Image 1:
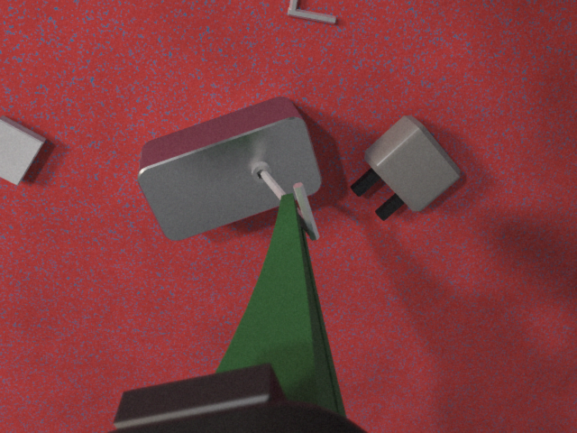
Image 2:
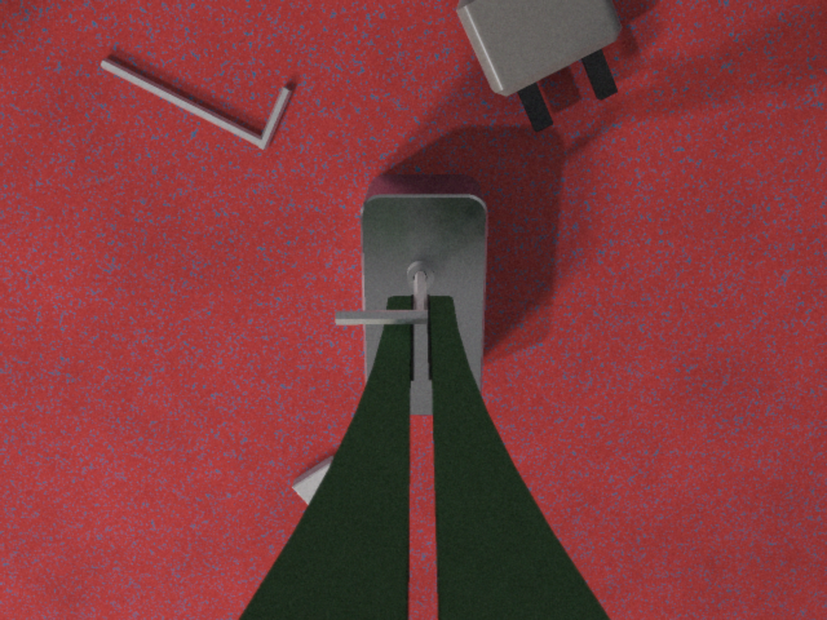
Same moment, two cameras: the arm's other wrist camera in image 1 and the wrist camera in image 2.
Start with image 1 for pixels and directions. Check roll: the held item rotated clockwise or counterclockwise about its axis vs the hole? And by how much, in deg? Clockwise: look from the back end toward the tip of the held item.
Hard to tell from this view: somewhere between 7° clockwise and 22° counterclockwise. I'd look again from closer, or from another side.
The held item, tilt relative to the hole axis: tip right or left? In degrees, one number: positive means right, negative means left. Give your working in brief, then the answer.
Tip at [263, 173]
50 mm back along its center line: [305, 224]
If it were straight, that would be at [284, 231]
The difference has a component of 22.3 px right
At about 2.81 px/mm, that's 22.3 / 2.81 = 7.9 mm
Its back end leans asin(7.9 / 50) = 9° that way, so its tip points left
Answer: -9
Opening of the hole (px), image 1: [262, 174]
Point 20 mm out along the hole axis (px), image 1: [269, 194]
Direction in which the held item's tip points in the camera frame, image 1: [-0.34, -0.43, 0.84]
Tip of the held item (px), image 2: [420, 275]
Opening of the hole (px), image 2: [420, 277]
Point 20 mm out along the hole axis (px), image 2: [419, 300]
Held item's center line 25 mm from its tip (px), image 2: [420, 291]
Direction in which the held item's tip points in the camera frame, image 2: [0.01, -0.21, 0.98]
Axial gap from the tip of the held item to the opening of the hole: 0.4 mm
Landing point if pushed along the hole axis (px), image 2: [420, 275]
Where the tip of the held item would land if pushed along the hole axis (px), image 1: [263, 173]
